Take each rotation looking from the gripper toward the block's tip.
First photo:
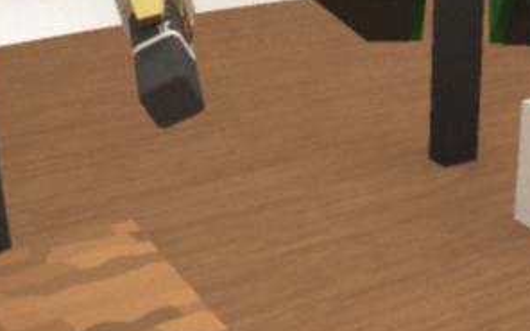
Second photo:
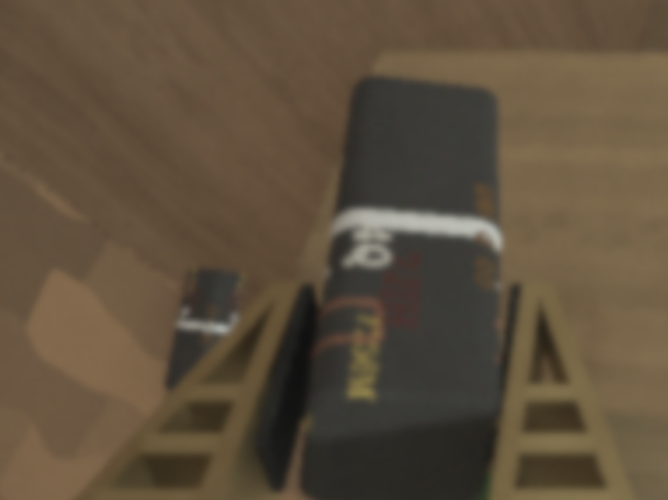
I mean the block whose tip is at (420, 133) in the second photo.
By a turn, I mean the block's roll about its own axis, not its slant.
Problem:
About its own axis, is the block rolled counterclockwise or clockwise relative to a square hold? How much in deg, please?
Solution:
clockwise, 14°

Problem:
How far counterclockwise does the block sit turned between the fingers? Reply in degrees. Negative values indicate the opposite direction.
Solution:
-14

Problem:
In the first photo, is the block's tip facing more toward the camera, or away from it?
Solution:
toward
